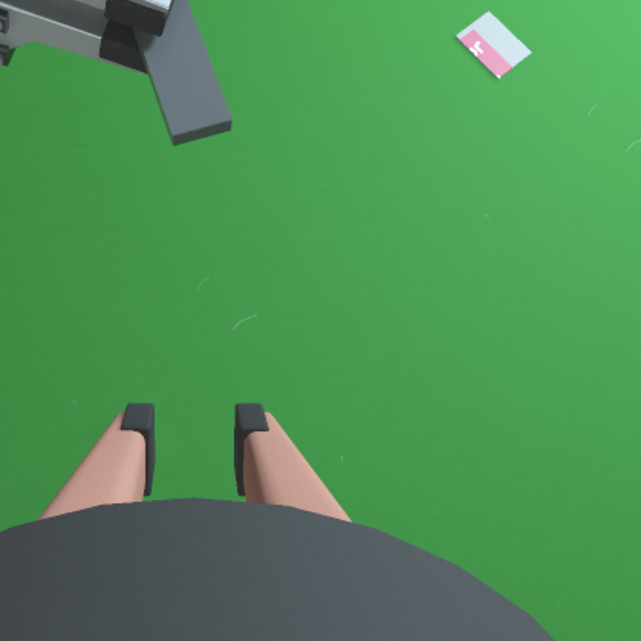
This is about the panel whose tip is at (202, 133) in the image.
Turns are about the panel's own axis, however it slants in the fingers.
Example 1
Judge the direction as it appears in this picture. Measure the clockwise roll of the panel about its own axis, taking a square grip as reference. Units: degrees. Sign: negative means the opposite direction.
-12
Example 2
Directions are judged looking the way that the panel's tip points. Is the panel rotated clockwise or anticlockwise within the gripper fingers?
clockwise
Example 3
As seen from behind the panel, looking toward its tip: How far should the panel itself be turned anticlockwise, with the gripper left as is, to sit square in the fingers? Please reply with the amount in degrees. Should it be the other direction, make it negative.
+12
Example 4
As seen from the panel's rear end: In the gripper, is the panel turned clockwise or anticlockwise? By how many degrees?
clockwise, 12 degrees
